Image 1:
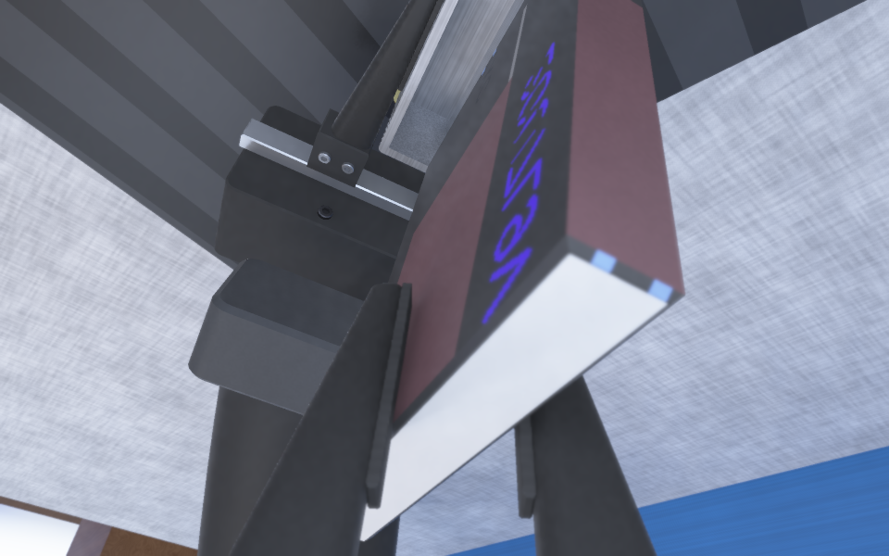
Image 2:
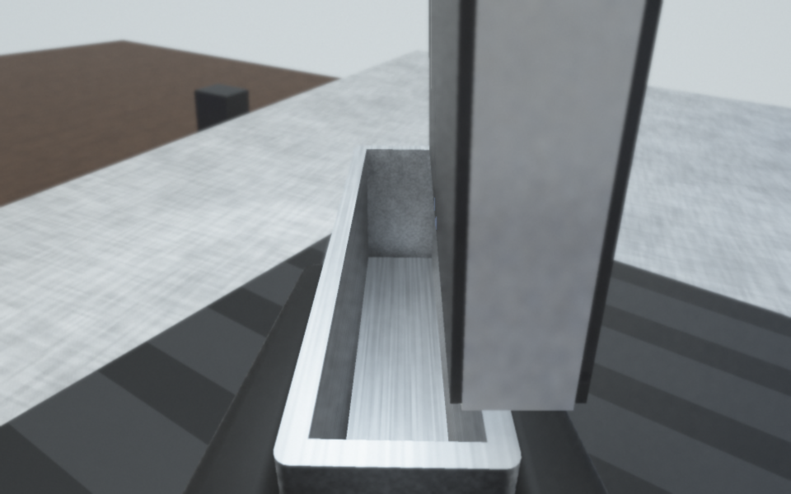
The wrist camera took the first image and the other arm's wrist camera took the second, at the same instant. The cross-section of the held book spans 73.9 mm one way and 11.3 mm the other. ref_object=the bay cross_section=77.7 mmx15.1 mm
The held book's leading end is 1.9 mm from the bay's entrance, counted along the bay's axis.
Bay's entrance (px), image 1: (473, 42)
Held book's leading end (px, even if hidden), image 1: (511, 67)
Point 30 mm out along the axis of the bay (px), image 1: (458, 108)
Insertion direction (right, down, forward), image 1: [0.14, -0.72, 0.68]
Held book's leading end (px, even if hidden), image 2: (473, 221)
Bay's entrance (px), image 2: (400, 231)
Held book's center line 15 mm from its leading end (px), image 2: (477, 120)
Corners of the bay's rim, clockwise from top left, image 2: (366, 148), (436, 149), (487, 442), (307, 439)
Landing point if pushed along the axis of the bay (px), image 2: (472, 233)
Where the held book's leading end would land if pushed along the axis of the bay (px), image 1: (512, 63)
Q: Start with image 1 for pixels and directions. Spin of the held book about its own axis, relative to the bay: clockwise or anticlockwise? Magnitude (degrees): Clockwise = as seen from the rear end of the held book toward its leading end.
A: 1.0° clockwise
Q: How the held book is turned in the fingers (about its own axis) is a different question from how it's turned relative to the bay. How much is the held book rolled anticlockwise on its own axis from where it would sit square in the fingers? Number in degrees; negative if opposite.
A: -25.0
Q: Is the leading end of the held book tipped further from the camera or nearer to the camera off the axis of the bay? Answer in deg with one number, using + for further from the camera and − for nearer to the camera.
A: 1.1
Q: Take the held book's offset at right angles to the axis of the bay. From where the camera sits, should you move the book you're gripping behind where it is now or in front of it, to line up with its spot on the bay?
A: In front
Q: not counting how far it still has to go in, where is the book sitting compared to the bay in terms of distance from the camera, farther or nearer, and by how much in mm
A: farther, 3.6 mm
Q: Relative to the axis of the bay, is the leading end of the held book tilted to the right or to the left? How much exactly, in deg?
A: 2.1° right
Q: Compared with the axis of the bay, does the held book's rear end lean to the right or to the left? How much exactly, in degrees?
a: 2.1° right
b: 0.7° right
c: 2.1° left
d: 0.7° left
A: c
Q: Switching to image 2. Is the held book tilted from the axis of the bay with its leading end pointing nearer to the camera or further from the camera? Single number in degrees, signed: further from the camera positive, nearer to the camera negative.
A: -0.2
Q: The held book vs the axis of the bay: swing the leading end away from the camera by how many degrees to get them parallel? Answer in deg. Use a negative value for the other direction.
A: 0.2
